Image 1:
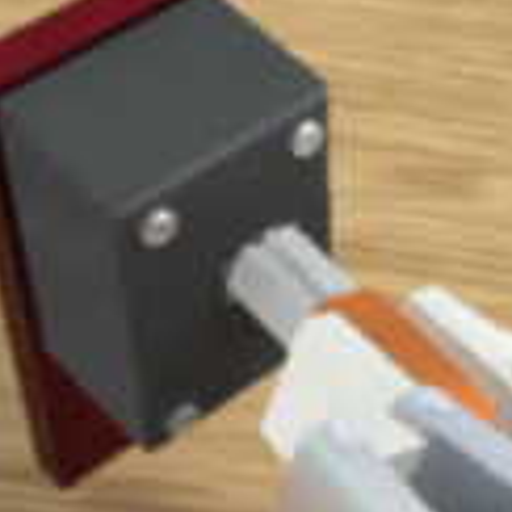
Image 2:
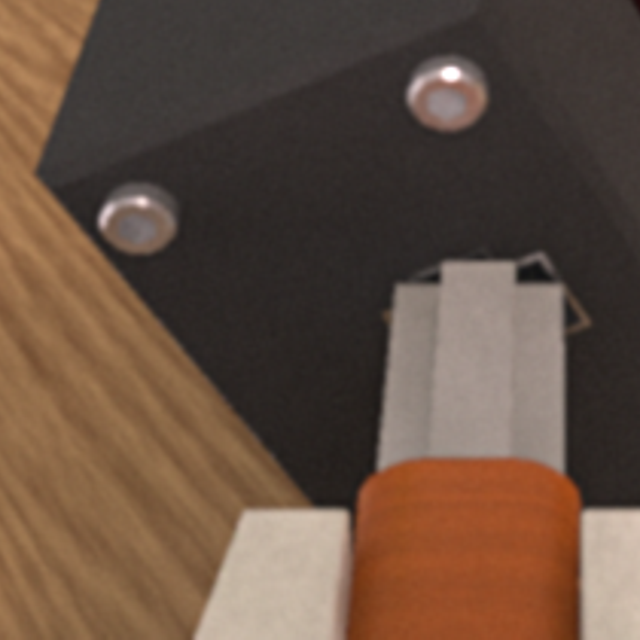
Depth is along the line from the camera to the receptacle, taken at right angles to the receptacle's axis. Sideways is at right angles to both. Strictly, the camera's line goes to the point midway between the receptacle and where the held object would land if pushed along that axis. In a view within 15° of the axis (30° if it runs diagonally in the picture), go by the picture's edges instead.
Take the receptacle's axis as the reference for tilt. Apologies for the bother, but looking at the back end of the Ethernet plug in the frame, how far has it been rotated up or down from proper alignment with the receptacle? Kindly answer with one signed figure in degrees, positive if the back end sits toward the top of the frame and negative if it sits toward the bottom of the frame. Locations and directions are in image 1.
-3°
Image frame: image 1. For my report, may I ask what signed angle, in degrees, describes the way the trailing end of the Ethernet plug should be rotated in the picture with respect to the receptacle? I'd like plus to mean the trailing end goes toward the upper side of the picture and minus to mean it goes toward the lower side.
+3°
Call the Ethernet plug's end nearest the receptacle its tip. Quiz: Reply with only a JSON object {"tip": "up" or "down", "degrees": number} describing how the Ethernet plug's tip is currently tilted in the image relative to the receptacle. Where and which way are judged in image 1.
{"tip": "up", "degrees": 3}
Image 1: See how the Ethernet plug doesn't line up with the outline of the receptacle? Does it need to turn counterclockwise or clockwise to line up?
counterclockwise
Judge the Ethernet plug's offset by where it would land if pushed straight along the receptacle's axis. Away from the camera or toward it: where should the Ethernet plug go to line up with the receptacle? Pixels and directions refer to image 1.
Away from it
